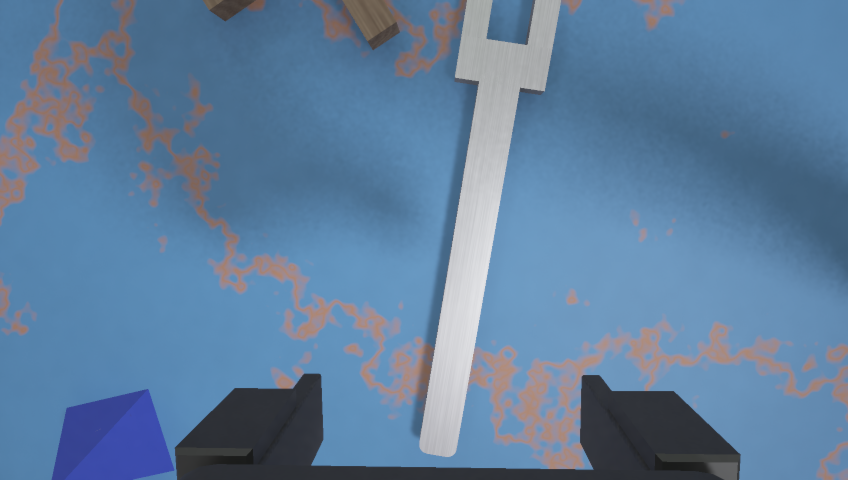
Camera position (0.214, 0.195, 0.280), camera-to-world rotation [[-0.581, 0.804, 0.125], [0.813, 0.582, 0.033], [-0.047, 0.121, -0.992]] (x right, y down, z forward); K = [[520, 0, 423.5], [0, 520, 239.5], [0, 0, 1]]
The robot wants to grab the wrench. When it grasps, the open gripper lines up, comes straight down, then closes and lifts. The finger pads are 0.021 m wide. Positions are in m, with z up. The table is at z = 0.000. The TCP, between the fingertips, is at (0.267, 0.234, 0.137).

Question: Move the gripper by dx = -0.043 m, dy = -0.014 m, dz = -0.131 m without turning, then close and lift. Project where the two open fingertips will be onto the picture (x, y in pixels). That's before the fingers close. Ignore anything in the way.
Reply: (405, 220) and (546, 219)

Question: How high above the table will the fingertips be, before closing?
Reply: 0.005 m

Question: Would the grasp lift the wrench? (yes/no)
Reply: yes
